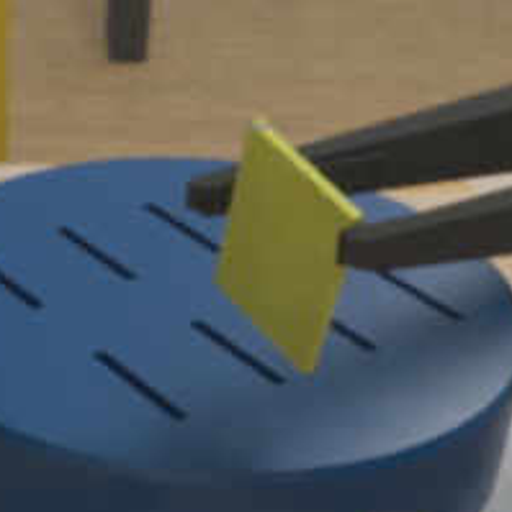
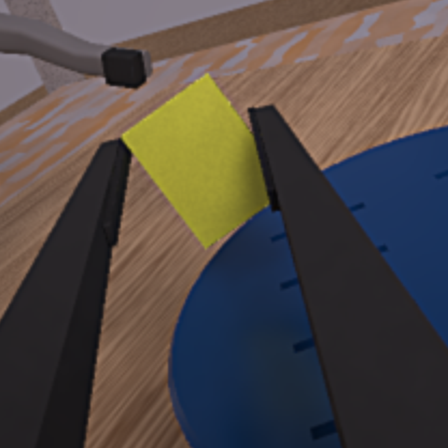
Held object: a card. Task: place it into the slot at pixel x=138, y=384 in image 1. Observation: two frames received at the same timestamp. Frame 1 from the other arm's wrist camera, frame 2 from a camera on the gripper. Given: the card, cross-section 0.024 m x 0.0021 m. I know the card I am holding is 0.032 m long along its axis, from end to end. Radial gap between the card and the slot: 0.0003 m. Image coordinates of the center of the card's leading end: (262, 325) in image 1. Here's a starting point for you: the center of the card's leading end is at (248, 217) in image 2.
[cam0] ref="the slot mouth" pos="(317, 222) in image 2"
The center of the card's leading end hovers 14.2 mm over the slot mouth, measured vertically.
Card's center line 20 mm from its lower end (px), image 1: (288, 231)
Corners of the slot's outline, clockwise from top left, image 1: (90, 354), (103, 350), (189, 416), (176, 421)
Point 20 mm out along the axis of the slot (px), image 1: (147, 278)
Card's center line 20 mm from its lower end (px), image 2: (196, 147)
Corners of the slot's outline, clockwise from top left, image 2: (270, 237), (363, 202), (365, 207), (271, 242)
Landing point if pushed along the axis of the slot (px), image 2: (271, 270)
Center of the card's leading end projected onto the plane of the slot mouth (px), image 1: (251, 399)
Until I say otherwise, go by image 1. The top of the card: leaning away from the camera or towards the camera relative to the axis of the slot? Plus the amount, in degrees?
15 deg towards
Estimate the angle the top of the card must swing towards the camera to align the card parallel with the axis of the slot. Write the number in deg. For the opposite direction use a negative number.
-15
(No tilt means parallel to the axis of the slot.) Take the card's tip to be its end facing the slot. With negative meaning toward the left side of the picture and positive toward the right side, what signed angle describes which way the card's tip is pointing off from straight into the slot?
-4°
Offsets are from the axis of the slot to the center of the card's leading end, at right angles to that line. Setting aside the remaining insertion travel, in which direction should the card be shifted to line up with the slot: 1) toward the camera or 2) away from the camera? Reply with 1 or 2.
2
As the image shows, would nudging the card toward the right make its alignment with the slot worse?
Yes
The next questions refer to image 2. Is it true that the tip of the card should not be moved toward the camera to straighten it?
Yes
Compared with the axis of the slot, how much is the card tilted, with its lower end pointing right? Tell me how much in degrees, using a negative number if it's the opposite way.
14
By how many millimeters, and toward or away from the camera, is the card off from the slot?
12.5 mm toward the camera.
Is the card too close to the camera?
Yes.
